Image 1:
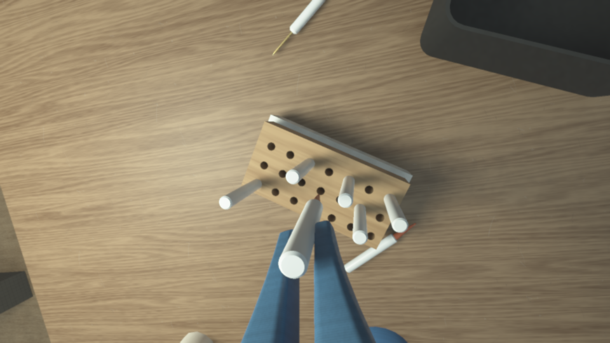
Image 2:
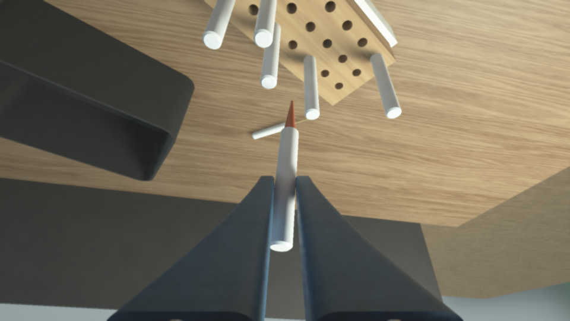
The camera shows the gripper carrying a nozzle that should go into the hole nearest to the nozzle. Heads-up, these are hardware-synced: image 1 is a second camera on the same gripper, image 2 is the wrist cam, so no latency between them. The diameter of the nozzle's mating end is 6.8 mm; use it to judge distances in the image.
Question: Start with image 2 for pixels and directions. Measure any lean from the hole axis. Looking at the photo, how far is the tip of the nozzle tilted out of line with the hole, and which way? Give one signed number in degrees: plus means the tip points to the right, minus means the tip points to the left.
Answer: 2°

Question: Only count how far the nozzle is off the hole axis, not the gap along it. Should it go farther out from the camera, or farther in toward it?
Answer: Farther out from the camera, 3 mm.
